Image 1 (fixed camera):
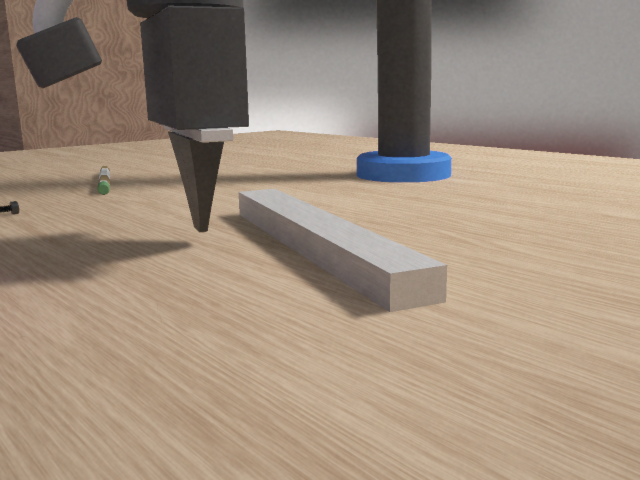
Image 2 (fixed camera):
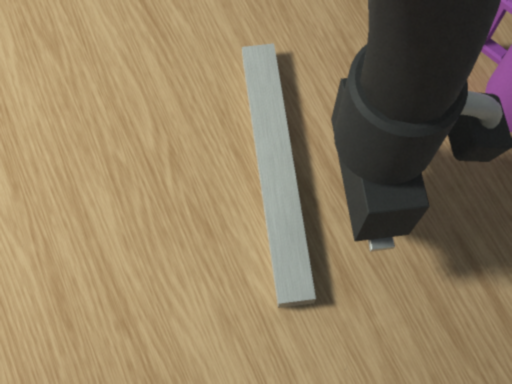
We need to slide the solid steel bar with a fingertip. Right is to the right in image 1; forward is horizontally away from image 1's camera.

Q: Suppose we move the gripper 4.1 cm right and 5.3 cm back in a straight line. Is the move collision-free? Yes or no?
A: Yes
